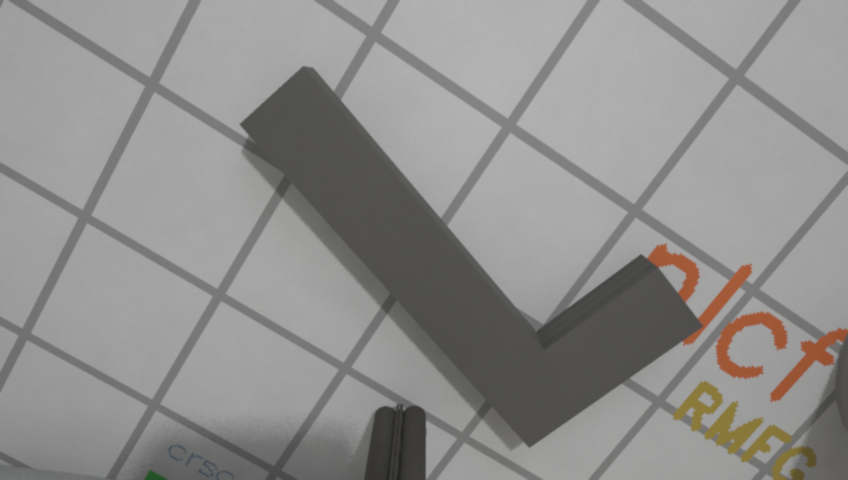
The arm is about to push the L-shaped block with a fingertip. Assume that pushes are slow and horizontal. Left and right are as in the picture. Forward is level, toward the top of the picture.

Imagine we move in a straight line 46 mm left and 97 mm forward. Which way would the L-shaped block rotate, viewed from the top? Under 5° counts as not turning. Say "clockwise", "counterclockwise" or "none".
none

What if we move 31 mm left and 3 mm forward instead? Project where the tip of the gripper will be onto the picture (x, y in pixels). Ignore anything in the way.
(285, 410)
